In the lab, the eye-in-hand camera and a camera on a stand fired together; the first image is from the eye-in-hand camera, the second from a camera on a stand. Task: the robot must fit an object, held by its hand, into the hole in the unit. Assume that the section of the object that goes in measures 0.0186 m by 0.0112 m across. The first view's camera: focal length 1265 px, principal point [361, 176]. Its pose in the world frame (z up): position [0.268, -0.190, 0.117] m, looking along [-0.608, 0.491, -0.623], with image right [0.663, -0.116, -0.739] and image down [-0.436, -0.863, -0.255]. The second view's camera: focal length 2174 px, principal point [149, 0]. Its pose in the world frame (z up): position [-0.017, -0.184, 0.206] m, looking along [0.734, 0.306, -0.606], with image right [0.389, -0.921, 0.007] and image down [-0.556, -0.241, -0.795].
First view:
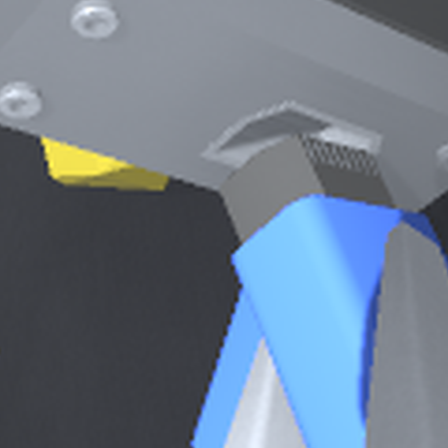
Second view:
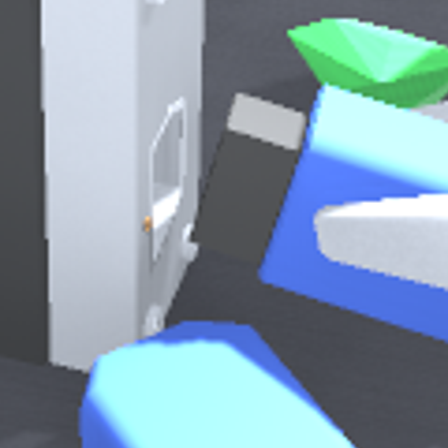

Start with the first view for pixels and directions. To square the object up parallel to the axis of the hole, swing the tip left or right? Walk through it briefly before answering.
Tip at [302, 168]
20 mm back along its center line: [366, 312]
If it were straight, that would be at [329, 315]
The difference has a component of 37.3 px right
At about 8.93 px/mm, that's 37.3 / 8.93 = 4.2 mm
Its back end leans asin(4.2 / 20) = 12° that way, so its tip points left
Final answer: Right
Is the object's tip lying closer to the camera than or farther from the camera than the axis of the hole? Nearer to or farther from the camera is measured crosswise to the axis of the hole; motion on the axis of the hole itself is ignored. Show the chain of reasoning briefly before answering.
The first view: tip at [302, 168], hole at [302, 149]
The second view: tip at [214, 158], hole at [167, 178]
Let g be the gap along the axis, d the offset away from the first view's camera, and s the offset to the right in the first view
s ≈ -0.4 mm
In the first view it looks 2.3 mm out along the axis: 0.82 g + 0.57 d = 2.3
In the second view it looks -3.6 mm across the axis (down is positive): 1.0 d + 0.03 s = -3.6
Solving: g = 5.3 mm, d = -3.6 mm
Final answer: Closer
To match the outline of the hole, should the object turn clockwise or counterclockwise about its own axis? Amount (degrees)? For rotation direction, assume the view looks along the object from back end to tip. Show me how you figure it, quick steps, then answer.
Across its tip, its midline runs from [272, 195] to [334, 141]
Matched to the hole, that would run from [275, 195] to [331, 140]
So it's rolled about 5° clockwise
Final answer: 5° counterclockwise
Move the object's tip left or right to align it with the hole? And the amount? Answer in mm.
0.4 mm right
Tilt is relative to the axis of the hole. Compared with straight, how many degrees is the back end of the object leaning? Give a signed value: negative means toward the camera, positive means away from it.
+5°
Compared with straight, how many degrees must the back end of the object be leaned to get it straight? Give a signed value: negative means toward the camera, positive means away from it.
-5°
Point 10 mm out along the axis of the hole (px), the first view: [315, 216]
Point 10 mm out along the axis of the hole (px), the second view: [245, 195]
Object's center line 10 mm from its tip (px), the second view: [292, 183]
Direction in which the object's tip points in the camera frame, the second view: [-0.95, -0.30, 0.04]
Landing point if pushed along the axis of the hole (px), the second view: [173, 149]
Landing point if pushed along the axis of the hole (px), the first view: [296, 133]
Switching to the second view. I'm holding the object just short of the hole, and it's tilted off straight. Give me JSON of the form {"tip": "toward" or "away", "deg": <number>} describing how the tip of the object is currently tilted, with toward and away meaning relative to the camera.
{"tip": "toward", "deg": 12}
